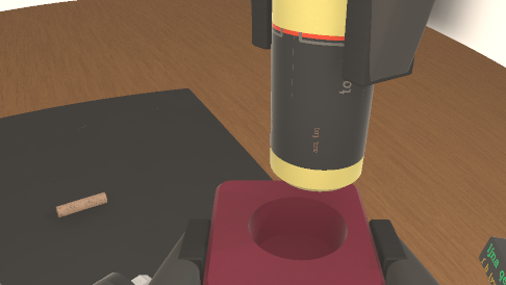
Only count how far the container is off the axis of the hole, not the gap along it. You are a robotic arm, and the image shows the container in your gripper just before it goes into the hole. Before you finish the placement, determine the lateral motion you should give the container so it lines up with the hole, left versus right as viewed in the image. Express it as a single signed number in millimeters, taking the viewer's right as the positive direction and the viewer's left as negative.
-3.7 mm

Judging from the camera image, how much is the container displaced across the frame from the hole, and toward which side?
3.7 mm toward the right

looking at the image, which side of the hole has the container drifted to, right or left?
right

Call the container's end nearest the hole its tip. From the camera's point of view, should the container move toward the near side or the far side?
Toward the near side.

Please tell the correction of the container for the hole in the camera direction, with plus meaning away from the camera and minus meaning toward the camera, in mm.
-11.6 mm
